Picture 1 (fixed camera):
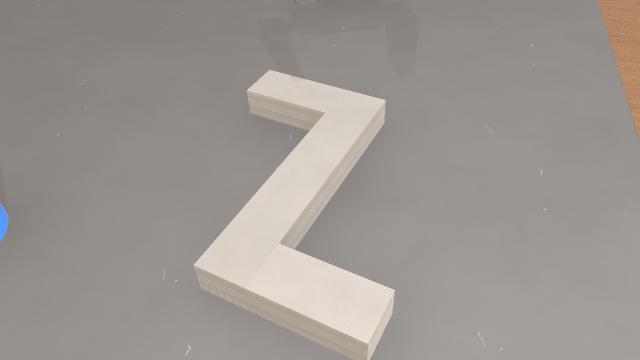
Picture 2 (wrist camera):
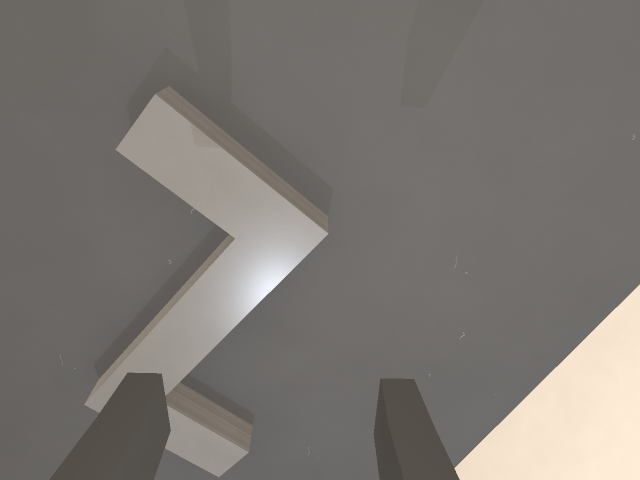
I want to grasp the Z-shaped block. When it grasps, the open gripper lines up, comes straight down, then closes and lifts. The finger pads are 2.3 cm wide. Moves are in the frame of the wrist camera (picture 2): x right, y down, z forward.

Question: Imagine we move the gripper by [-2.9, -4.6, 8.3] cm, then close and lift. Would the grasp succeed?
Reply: No.

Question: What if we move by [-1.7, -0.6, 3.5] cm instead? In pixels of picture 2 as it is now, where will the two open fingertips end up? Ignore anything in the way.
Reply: [151, 351] and [318, 355]

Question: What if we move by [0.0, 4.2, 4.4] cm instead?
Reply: [204, 473] and [362, 476]
